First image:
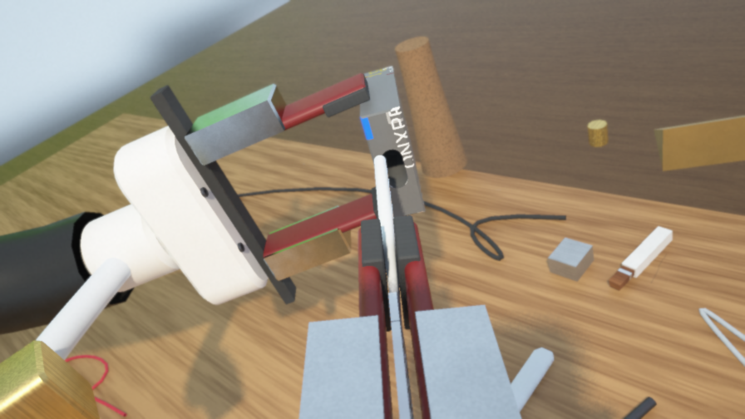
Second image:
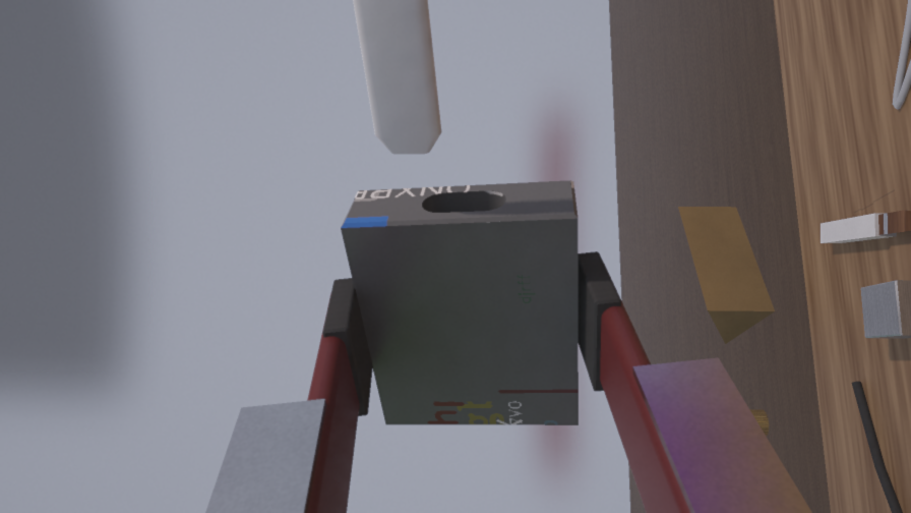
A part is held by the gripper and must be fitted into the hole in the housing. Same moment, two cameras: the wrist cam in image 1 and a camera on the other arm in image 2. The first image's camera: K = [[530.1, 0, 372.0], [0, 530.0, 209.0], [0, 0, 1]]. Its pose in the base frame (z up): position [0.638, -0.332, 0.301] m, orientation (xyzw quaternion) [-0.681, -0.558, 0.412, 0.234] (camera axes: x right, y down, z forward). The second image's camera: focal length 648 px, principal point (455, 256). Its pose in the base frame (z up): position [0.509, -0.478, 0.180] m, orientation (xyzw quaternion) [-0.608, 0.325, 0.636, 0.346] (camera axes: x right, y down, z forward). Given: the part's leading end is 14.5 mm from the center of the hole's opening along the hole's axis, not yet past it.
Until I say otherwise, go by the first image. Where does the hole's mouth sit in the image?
(394, 169)
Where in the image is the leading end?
(381, 167)
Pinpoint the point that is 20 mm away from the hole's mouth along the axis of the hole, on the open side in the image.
(397, 191)
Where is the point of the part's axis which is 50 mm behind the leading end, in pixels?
(388, 235)
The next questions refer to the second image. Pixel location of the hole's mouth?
(463, 201)
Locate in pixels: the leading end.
(410, 151)
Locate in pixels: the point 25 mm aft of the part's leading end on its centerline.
(393, 27)
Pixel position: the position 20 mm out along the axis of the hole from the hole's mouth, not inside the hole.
(454, 116)
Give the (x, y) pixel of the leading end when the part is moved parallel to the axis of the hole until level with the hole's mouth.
(419, 212)
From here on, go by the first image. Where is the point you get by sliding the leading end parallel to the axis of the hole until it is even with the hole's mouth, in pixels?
(380, 152)
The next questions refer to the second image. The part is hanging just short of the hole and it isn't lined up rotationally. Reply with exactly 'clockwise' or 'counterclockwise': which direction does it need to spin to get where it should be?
counterclockwise
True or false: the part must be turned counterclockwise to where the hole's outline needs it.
True
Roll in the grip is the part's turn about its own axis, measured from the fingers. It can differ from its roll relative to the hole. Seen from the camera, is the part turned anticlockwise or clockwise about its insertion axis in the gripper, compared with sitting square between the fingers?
Anticlockwise
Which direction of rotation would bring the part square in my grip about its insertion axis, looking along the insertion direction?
Clockwise
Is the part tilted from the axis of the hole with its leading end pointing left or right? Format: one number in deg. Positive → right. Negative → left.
-1
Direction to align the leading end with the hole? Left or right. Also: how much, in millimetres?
Right, 9.9 mm
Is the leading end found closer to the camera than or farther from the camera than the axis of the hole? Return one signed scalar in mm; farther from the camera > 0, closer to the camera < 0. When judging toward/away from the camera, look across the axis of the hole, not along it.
-2.4
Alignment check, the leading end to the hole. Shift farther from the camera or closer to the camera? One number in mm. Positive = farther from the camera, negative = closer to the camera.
2.4
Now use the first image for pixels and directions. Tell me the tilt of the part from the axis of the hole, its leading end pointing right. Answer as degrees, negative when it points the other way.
-1
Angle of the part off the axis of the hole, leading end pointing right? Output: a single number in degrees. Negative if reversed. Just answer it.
-1
